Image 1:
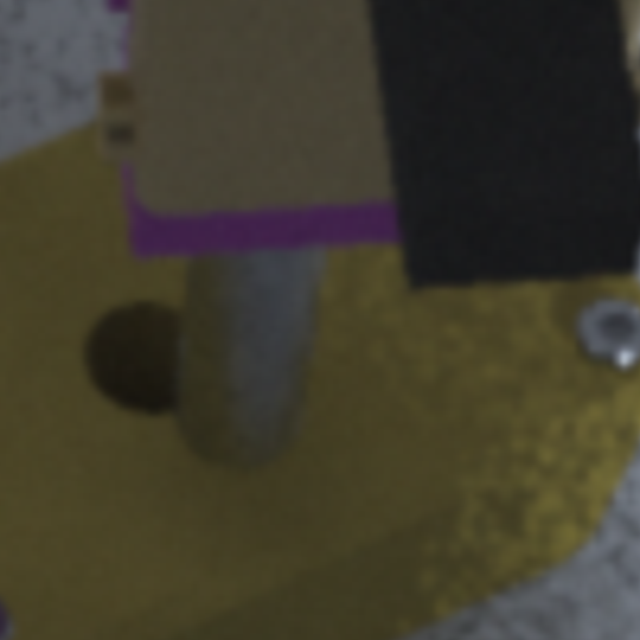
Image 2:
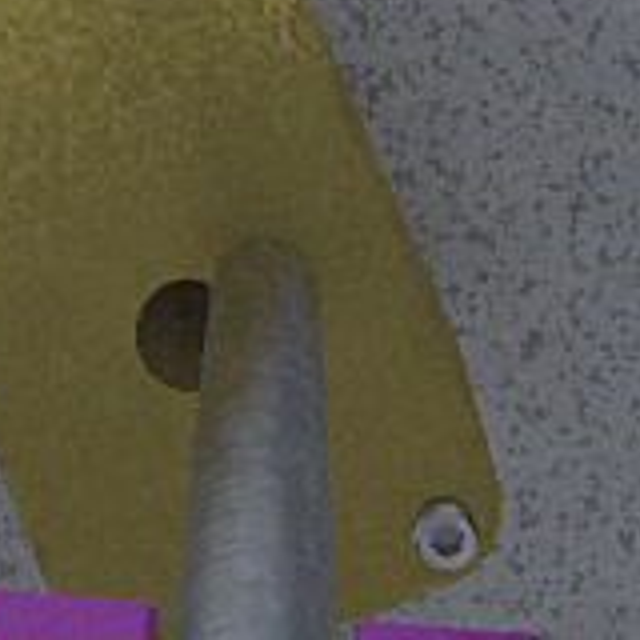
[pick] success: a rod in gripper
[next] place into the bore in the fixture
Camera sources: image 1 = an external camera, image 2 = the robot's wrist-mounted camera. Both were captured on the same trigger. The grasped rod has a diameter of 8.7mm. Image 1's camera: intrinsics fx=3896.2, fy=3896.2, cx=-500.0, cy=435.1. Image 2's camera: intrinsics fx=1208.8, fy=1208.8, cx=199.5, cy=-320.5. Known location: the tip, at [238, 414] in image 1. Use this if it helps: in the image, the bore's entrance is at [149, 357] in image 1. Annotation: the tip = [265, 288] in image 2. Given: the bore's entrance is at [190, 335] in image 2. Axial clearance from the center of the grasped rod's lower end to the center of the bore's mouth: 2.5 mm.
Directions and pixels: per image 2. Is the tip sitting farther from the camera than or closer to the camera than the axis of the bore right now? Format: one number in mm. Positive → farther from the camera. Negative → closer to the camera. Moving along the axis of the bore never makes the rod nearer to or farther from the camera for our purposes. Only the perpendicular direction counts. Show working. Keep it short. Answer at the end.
Image 2: tip at [265, 288], bore at [190, 335]
Image 1: tip at [238, 414], bore at [149, 357]
Let g be the gap along the axis, d the offset away from image 2's camera, and s the offset to the right in image 2
s ≈ 5.6 mm
In image 2 it looks -4.3 mm out along the axis: 0.44 g + 0.9 d - 0.05 s = -4.3
In image 1 it looks -2.3 mm out along the axis: 0.51 g - 0.2 d - 0.84 s = -2.3
Solving: g = 2.5 mm, d = -5.7 mm
Answer: -5.7
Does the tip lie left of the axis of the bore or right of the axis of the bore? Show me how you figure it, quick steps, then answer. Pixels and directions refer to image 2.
Tip at [265, 288], bore at [190, 335]
Gap along the axis ≈ 2.5 mm
Pushed straight in, it lands at [265, 274]
Its miss has a component of 68.8 px right
Scale that way ≈ 12.22 px/mm
Offset = 68.8 / 12.22 = 5.6 mm
Answer: right
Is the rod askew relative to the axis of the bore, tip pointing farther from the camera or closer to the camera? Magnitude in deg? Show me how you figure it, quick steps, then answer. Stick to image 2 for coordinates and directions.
If it were straight, the rod would be seen about 24° from end-on
It's seen about 29° from end-on
Its tail end leans 29 - 24 = 5° farther from the camera, so its tip points closer to the camera
Answer: closer, 5°
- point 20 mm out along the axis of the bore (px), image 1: [188, 205]
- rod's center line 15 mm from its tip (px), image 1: [251, 303]
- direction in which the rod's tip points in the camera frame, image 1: [0.11, 0.48, 0.87]
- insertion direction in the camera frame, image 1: [0.02, 0.48, 0.88]
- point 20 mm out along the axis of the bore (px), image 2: [167, 484]
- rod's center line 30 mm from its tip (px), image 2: [256, 582]
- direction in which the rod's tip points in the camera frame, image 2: [0.07, -0.04, 1.00]
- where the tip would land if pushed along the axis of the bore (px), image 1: [232, 431]
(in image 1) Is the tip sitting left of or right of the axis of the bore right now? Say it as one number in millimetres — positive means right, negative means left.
6.9
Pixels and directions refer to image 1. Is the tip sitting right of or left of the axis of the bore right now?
right
